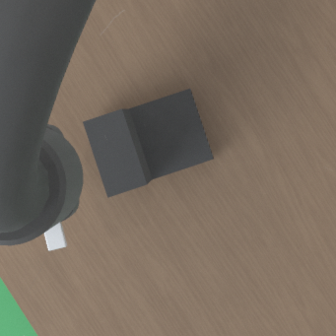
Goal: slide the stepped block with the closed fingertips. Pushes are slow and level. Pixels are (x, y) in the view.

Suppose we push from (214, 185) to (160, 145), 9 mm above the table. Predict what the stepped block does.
It slides, and turns counterclockwise by about 25° (seen from above).
